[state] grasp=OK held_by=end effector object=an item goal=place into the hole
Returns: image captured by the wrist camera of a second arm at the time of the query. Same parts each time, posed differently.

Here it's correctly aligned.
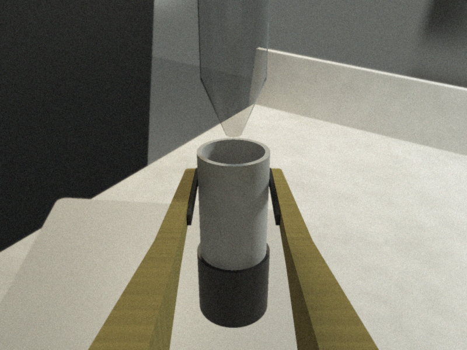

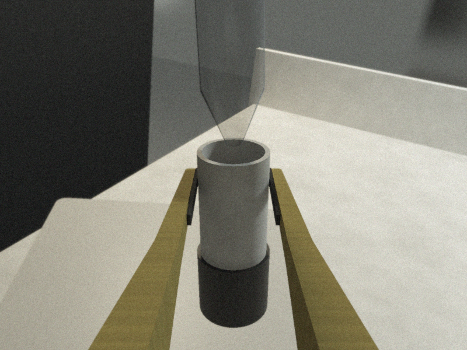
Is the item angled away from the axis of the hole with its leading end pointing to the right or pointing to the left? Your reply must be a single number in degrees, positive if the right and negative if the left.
2
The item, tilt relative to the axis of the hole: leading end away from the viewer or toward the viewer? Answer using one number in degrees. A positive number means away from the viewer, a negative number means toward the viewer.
-3
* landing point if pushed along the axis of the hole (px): x=234, y=148

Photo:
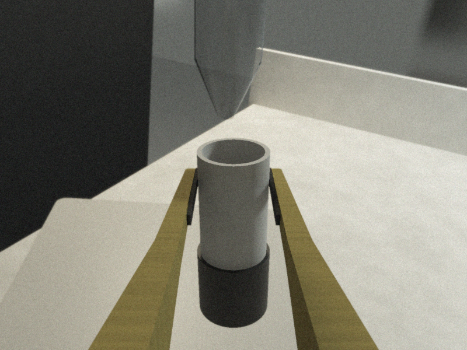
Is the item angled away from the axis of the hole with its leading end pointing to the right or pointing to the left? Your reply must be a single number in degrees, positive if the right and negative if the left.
-3
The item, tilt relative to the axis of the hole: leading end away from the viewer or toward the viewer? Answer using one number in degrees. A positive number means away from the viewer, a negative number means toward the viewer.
4
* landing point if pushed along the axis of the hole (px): x=226, y=148

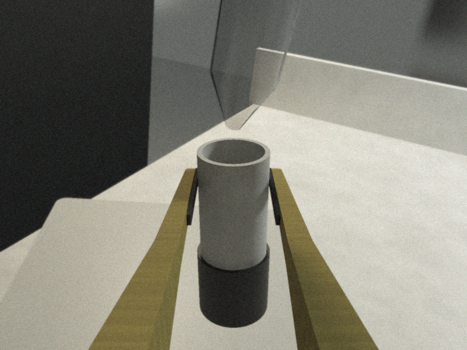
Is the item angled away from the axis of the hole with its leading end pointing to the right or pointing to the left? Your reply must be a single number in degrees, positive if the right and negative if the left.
-10
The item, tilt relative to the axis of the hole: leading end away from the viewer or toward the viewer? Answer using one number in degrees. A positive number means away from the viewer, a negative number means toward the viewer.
17
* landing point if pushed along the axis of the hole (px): x=233, y=151

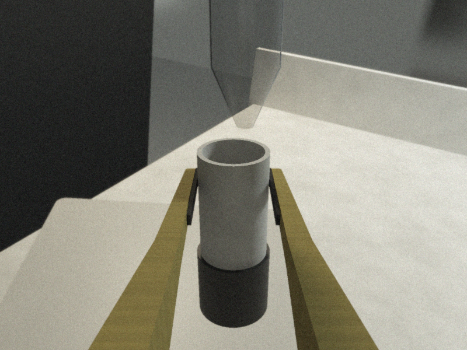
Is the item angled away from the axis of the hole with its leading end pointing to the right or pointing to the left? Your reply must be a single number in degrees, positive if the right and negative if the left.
0
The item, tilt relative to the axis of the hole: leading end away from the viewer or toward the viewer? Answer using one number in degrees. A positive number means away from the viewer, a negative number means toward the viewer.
0
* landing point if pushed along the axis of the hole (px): x=244, y=157

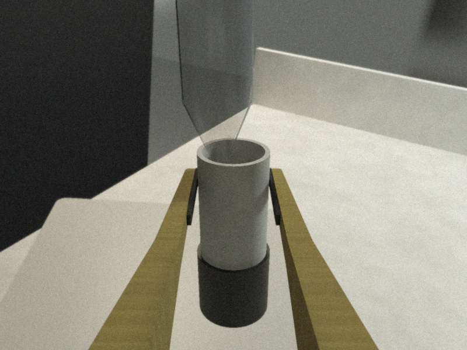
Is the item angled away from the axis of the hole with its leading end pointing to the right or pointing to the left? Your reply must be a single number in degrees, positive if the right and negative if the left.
1
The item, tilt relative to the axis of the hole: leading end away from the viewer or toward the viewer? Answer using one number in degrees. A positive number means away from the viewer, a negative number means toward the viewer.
-2
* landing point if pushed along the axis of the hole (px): x=219, y=164

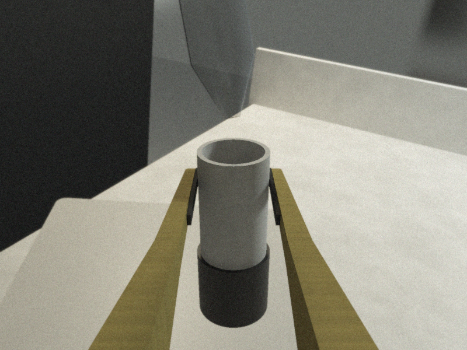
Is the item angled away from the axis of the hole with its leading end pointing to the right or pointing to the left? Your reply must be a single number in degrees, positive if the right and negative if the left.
10
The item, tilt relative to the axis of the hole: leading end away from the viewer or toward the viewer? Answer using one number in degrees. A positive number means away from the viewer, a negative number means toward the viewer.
-16
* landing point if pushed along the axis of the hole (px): x=232, y=148

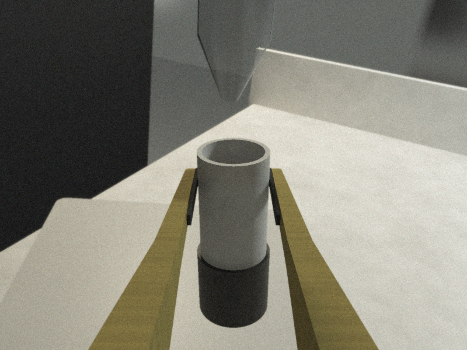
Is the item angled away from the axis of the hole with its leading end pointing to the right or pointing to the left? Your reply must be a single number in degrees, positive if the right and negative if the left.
-4
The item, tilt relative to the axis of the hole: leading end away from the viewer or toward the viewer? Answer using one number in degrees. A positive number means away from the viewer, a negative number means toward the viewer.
8
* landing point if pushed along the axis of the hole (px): x=229, y=157
